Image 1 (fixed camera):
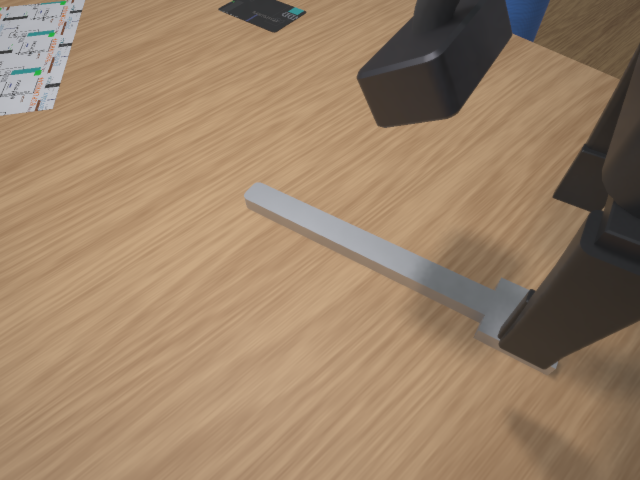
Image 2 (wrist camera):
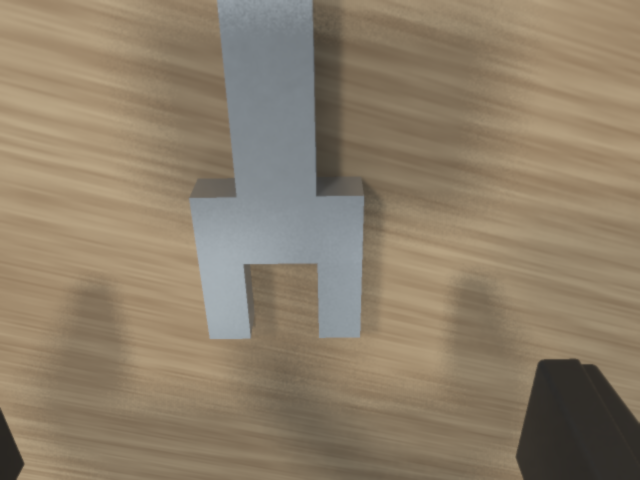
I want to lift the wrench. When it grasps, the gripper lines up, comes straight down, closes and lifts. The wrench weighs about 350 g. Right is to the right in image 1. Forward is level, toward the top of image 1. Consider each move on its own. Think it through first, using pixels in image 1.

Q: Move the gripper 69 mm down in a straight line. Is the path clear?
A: Path of the gripper's tip: [553, 265] to [504, 328]
Height above the table: 60 mm to -9 mm
After 60 mm, a finger hits the table at [549, 269].
Answer: No

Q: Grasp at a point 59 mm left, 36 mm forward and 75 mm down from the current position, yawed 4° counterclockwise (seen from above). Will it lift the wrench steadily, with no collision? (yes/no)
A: Open fingertips: [372, 335] and [418, 236]
Their height above the table: -15 mm
Way in: a finger hits the table at [439, 223].
Answer: no
